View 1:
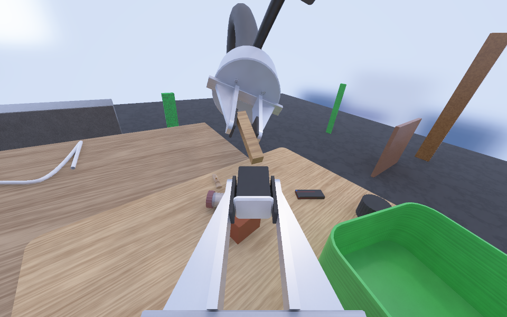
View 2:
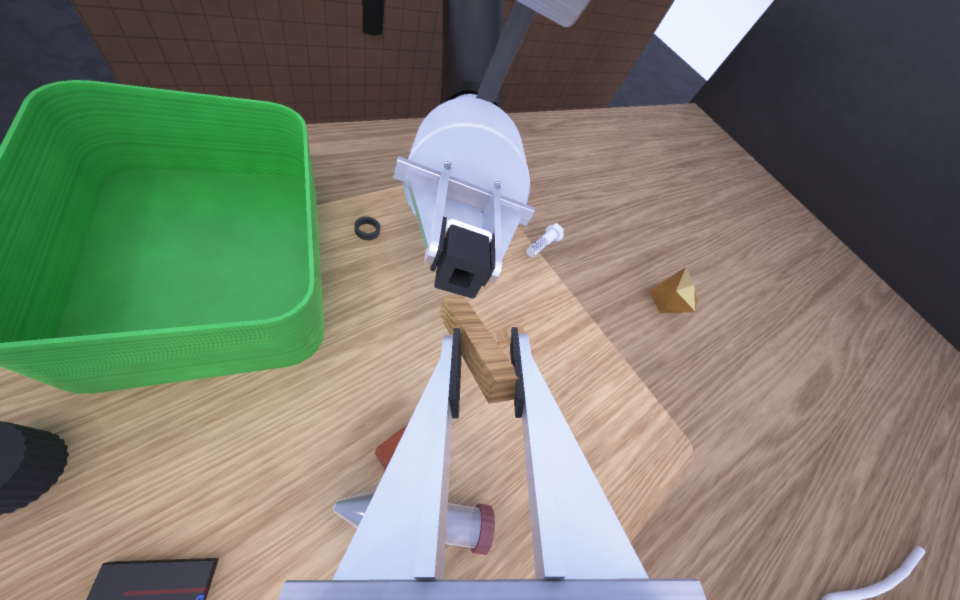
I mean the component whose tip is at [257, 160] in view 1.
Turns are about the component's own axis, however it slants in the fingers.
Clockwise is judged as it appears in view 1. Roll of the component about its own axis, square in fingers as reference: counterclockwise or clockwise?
Counterclockwise
